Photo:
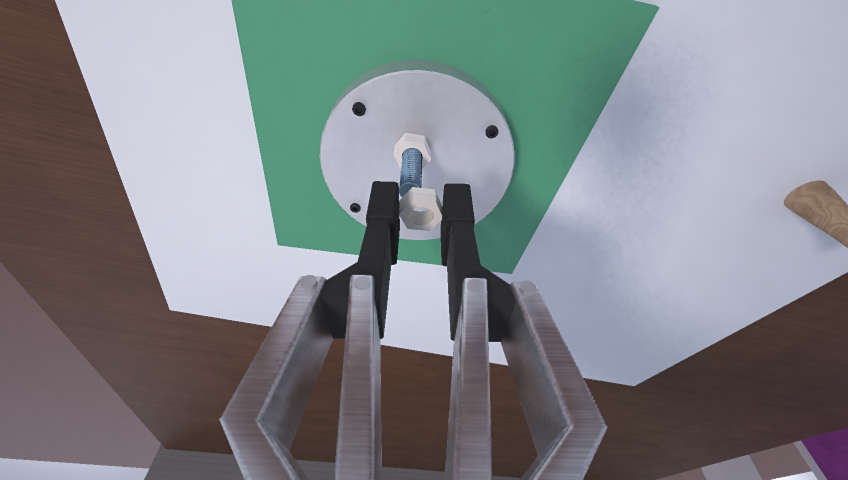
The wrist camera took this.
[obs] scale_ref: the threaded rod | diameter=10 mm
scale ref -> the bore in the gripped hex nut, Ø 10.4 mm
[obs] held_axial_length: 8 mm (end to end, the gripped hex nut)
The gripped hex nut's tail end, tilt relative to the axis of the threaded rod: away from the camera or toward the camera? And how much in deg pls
away, 3 degrees
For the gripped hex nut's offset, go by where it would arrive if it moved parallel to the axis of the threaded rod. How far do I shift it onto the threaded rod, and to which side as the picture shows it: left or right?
4.7 mm to the left
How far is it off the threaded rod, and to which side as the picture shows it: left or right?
4.7 mm to the right
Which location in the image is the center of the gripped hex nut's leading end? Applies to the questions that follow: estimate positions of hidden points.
(420, 202)
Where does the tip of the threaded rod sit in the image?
(410, 192)
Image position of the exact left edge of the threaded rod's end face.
(399, 191)
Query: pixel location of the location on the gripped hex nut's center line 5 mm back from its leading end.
(420, 210)
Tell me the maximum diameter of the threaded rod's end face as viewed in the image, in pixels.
22 px
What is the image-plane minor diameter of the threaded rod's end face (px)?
18 px
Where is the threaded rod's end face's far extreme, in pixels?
(409, 201)
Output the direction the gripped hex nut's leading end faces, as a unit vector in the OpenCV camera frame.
[-0.04, -0.77, 0.64]
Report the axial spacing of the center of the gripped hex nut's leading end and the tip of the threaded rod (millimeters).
6.4 mm
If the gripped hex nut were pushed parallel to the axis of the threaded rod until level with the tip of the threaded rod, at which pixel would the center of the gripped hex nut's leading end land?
(420, 193)
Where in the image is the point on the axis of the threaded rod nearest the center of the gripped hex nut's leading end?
(409, 201)
